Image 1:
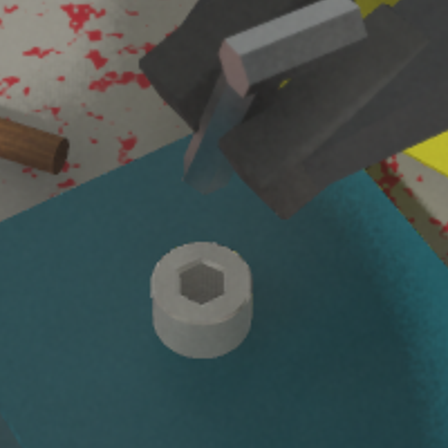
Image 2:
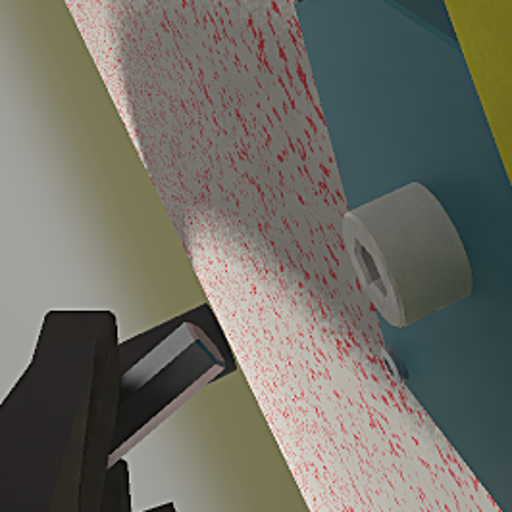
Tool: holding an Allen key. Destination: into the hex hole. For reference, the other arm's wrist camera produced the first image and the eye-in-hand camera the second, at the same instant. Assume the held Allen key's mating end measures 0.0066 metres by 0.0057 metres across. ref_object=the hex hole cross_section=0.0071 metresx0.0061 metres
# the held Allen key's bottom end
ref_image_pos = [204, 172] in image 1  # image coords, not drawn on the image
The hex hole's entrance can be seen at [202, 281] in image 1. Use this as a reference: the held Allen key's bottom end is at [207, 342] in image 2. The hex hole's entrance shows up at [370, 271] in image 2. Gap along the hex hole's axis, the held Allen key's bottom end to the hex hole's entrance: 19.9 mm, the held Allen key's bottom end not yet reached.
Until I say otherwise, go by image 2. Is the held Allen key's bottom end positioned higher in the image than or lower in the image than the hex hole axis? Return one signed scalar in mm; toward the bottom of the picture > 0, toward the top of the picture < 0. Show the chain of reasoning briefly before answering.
Tip at [207, 342], hex hole at [370, 271]
Gap along the axis ≈ 19.9 mm
Pushed straight in, it lands at [373, 265]
Its miss has a component of 4.3 px toward the top of the picture
Scale that way ≈ 9.15 px/mm
Offset = 4.3 / 9.15 = 0.5 mm
Answer: -0.5
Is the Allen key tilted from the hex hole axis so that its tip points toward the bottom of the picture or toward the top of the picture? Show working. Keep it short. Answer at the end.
Tip at [207, 342]
10 mm back along its center line: [135, 404]
If it were straight, that would be at [119, 383]
The difference has a component of 25.8 px toward the bottom of the picture
At about 9.7 px/mm, that's 25.8 / 9.7 = 2.7 mm
Its tail end leans asin(2.7 / 10) = 16° that way, so its tip points toward the top of the picture
Answer: Up
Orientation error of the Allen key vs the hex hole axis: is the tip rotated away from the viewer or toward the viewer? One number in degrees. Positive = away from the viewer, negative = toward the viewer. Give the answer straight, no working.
-13
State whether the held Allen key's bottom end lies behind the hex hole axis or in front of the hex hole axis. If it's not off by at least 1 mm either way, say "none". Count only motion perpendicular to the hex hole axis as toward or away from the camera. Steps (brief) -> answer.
Image 2: tip at [207, 342], hex hole at [370, 271]
Image 1: tip at [204, 172], hex hole at [202, 281]
Let g be the gap along the axis, d the offset away from image 2's camera, and s the offset downward in image 2
s ≈ -0.5 mm
In image 2 it looks 18.7 mm out along the axis: 0.97 g + 0.23 d = 18.7
In image 1 it looks 13.9 mm out along the axis: 0.58 g - 0.77 d - 0.26 s = 13.9
Solving: g = 20.0 mm, d = -2.9 mm
Answer: In front
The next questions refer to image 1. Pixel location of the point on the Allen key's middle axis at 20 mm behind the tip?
[236, 108]
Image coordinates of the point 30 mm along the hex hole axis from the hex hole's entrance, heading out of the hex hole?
[200, 137]
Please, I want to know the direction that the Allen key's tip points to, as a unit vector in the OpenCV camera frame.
[-0.22, 0.25, 0.94]
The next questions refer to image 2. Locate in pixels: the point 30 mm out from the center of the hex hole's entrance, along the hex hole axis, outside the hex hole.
[121, 388]
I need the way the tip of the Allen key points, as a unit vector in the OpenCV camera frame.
[0.76, -0.65, 0.01]
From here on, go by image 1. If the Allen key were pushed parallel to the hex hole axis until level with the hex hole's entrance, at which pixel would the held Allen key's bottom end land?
[205, 264]
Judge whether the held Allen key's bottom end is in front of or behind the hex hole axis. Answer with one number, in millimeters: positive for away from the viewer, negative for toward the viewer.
2.9
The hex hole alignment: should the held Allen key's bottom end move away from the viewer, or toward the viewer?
Toward
